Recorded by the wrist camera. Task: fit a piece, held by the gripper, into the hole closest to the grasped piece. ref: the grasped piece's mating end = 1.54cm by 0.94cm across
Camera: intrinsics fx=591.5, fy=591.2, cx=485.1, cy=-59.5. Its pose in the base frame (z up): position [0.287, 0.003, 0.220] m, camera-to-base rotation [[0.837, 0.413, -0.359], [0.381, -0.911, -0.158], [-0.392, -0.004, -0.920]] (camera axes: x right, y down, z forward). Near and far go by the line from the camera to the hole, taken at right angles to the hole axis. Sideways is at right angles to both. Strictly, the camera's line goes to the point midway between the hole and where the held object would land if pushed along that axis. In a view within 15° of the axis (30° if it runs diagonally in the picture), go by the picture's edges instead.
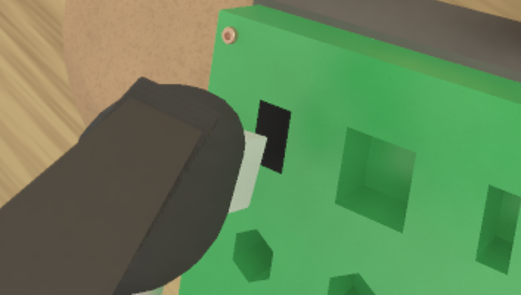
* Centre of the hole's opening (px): x=270, y=136
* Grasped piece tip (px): x=242, y=165
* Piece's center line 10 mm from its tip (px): x=211, y=172
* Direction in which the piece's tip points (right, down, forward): [0.28, 0.22, 0.94]
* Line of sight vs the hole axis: 45.7°
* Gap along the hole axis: 12.8 mm
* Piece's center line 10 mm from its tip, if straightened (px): x=206, y=182
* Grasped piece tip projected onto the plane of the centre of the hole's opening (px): x=282, y=147
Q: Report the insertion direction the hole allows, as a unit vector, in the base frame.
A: [0.00, 0.00, -1.00]
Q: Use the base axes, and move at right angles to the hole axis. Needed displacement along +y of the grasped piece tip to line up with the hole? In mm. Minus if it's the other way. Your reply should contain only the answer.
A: +0.7
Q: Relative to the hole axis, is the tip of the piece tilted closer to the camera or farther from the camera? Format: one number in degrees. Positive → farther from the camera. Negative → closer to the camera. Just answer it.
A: +11.4
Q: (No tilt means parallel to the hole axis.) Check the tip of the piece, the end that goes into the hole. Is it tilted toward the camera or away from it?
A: Away from it
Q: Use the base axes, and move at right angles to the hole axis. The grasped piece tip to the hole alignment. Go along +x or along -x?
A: -x
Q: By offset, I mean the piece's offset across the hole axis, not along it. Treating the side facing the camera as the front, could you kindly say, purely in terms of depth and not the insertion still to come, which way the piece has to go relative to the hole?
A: Toward the back
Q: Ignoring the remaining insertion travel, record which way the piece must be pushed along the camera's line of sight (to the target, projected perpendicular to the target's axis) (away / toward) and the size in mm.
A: Away, 2.3 mm
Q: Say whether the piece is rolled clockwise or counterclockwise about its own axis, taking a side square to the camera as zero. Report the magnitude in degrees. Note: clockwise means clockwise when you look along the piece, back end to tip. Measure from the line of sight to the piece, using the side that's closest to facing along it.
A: 24.3° clockwise
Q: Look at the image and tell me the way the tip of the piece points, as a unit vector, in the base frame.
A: [-0.01, -0.24, -0.97]
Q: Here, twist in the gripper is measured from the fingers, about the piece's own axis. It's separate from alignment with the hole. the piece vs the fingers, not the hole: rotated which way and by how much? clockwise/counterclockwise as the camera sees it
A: counterclockwise, 30.6°
